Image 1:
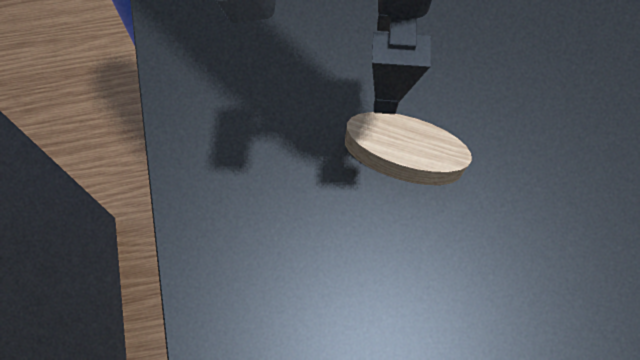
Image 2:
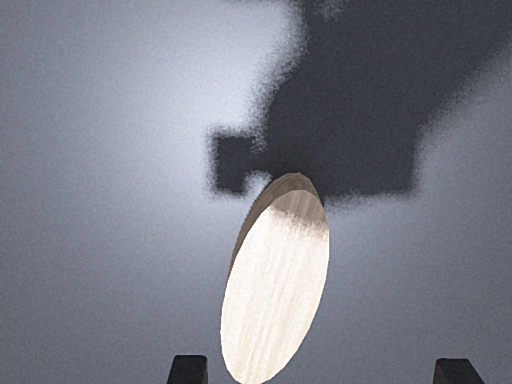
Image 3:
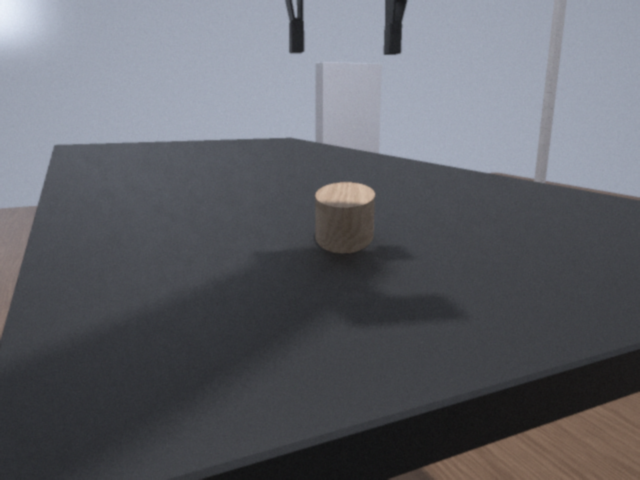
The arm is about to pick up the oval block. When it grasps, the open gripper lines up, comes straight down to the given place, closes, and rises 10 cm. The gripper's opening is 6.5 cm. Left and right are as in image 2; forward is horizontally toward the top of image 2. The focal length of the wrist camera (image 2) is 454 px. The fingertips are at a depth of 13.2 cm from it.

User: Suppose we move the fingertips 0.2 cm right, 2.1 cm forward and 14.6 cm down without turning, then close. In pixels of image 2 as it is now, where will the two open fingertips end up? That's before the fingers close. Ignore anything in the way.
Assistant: [238, 181] and [349, 182]

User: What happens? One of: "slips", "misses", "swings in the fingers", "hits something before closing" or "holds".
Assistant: slips
